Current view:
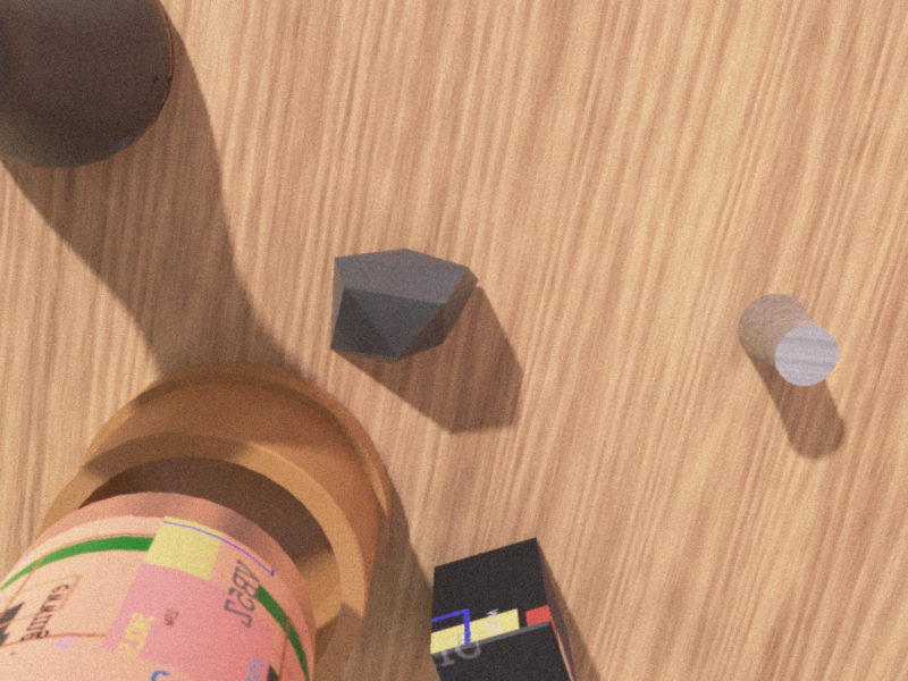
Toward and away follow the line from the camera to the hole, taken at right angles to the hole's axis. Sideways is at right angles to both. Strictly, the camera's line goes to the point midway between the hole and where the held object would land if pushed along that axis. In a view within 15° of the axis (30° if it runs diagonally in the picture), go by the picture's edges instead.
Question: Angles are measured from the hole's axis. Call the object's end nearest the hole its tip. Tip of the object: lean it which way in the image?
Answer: Right
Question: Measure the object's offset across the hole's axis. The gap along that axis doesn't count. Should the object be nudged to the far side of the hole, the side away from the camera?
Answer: Yes
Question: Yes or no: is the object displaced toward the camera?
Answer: Yes
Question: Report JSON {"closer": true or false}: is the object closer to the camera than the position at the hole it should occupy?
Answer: {"closer": true}
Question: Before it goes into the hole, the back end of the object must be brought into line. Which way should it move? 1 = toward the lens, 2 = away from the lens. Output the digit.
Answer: 2
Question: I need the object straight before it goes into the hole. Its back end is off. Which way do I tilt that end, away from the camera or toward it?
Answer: Away from the camera.
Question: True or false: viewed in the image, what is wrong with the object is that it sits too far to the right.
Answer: False
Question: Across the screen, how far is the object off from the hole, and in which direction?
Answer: 2.3 mm to the left
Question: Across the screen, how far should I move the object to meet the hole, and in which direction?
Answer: 2.3 mm to the right
